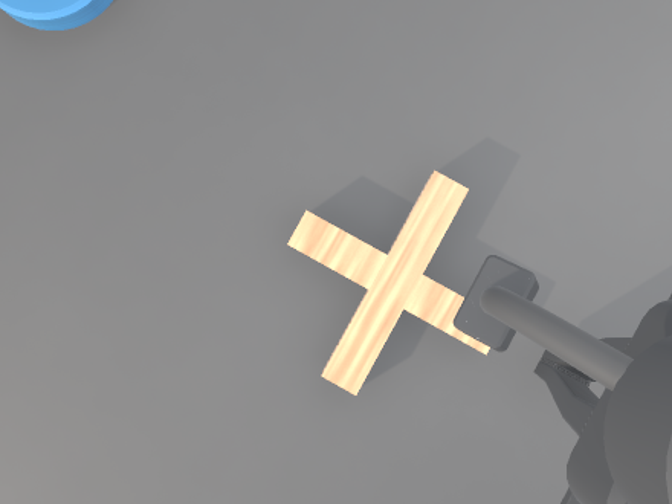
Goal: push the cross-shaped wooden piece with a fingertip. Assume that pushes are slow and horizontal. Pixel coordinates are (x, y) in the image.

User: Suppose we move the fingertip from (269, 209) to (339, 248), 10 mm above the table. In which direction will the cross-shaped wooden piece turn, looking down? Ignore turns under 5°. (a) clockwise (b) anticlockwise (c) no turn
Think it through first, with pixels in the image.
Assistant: In the image, it goes mostly right.
The center of mass is at (394, 281).
The push's line passes through the center of mass.
Pushing right, through the center of mass, slides it with almost no turn.
Answer: c
